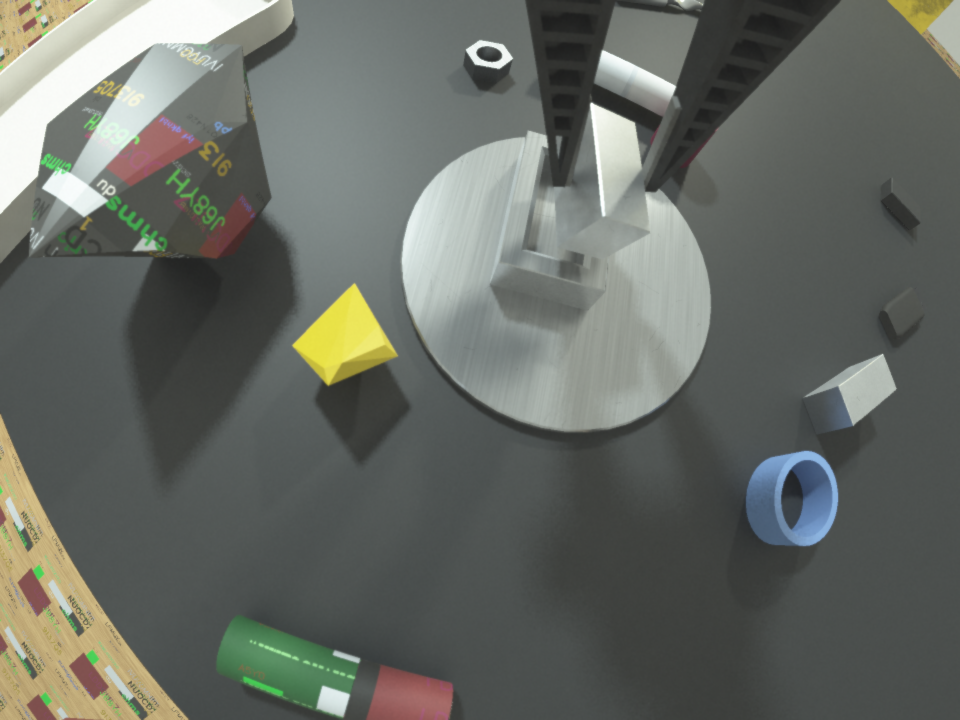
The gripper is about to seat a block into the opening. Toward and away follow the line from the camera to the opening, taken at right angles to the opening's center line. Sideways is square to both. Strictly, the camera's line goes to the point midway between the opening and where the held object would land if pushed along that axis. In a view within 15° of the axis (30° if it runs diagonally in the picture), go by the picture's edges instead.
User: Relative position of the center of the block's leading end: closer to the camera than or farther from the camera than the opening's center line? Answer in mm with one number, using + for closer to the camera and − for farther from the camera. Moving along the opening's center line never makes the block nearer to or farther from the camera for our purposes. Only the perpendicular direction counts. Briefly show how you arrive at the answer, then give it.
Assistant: Bottom at (576, 197), opening at (565, 203)
Gap along the axis ≈ 10.7 mm
Pushed straight in, it lands at (566, 214)
Its miss has a component of 8.8 px closer to the camera
Scale that way ≈ 2.23 px/mm
Offset = 8.8 / 2.23 = 3.9 mm
So: 3.9

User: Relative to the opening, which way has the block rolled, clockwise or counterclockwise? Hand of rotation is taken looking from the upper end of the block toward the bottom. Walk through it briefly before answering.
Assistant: Across its bottom, its midline runs from (572, 148) to (579, 253)
Matched to the opening, that would run from (582, 152) to (568, 249)
So it's rolled about 12° counterclockwise
So: counterclockwise

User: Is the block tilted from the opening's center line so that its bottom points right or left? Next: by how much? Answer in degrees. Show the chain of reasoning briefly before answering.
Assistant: Bottom at (576, 197)
20 mm back along its center line: (614, 169)
If it were straight, that would be at (596, 161)
The difference has a component of 19.4 px right
At about 3.36 px/mm, that's 19.4 / 3.36 = 5.8 mm
Its upper end leans asin(5.8 / 20) = 17° that way, so its bottom points left
So: left, 17 degrees

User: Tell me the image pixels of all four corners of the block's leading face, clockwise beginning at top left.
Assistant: (551, 140), (593, 156), (601, 259), (556, 247)

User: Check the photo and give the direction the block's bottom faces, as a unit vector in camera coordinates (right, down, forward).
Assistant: [-0.43, 0.18, 0.89]
